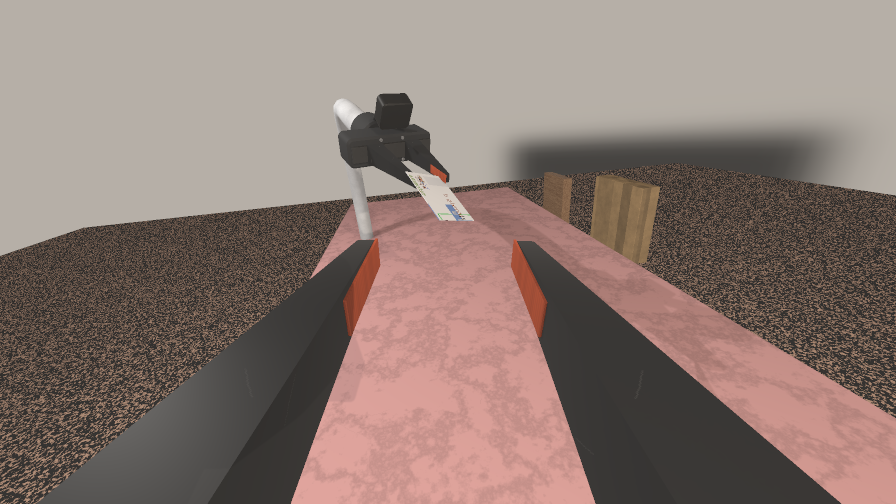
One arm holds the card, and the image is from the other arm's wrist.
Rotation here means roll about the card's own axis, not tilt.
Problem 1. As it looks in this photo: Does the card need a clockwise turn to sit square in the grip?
No

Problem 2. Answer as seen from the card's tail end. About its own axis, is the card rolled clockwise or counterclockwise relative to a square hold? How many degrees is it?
Counterclockwise, 19°

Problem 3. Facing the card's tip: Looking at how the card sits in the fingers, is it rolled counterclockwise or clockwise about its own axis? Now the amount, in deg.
Clockwise, 19°

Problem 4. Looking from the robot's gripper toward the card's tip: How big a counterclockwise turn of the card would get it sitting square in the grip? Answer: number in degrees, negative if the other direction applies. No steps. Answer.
-19
